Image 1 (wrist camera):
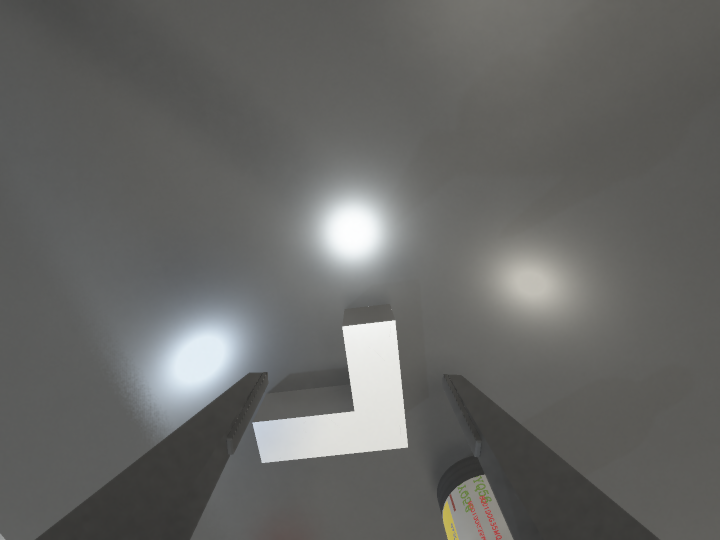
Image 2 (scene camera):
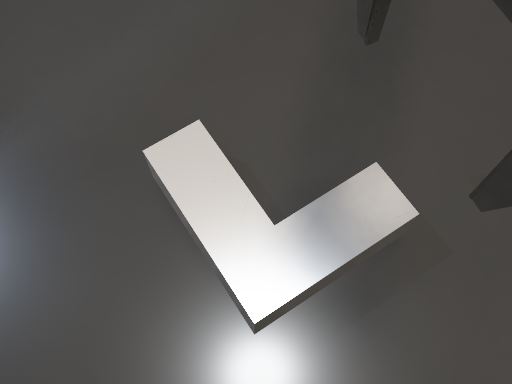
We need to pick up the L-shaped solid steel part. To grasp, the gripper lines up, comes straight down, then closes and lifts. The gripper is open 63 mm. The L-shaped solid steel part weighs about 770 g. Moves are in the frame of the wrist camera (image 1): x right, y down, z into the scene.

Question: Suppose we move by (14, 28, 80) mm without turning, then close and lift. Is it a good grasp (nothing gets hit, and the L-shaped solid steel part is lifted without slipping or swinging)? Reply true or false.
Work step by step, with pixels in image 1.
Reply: Open fingertips: (330, 375) and (429, 376)
Their height above the table: 2 mm
Way in: clear.
The fingers overlap it by 24 mm from their tips.
Width at the pads: 28 mm
Once gripped, the pads press on it about 5° from head-on.
Weight: about 770 g
Center of mass: (347, 396), 20 mm horizontally from the middle of where it's gripped
The pads can hold that.
Answer: true

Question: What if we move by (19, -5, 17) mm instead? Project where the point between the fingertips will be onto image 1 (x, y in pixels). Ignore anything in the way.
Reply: (400, 351)

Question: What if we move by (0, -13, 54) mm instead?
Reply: (357, 317)
